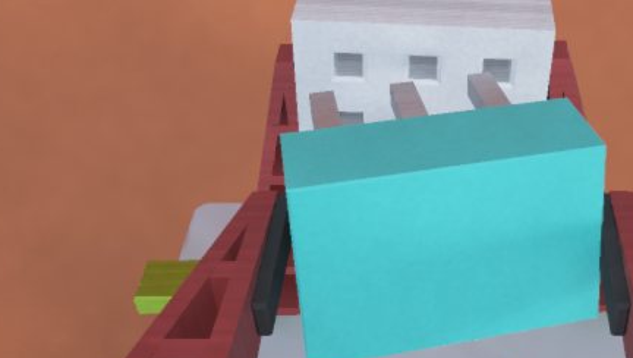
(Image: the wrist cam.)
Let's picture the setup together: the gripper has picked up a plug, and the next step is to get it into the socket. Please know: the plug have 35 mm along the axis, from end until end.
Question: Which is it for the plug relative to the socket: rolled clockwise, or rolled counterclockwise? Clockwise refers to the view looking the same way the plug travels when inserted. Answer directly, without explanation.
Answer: Counterclockwise

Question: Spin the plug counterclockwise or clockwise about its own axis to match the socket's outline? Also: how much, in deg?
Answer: Clockwise, 3°

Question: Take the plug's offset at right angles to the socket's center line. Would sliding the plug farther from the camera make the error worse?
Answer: No

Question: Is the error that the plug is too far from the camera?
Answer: No

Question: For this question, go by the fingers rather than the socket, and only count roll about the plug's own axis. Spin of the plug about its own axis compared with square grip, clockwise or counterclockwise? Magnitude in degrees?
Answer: Counterclockwise, 1°

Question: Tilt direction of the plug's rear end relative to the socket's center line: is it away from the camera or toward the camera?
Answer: Toward

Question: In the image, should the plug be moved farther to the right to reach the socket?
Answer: Yes

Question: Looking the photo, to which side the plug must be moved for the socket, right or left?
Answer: Right
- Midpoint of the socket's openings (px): [421, 99]
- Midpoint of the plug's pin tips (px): [403, 128]
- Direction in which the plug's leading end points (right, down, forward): [-0.23, -0.38, 0.90]
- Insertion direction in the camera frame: [0.00, -0.58, 0.81]
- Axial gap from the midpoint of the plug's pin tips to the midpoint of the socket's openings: 10.5 mm
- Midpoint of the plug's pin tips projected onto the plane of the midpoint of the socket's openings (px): [407, 87]
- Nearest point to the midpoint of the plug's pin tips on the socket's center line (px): [419, 141]
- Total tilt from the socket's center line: 18°
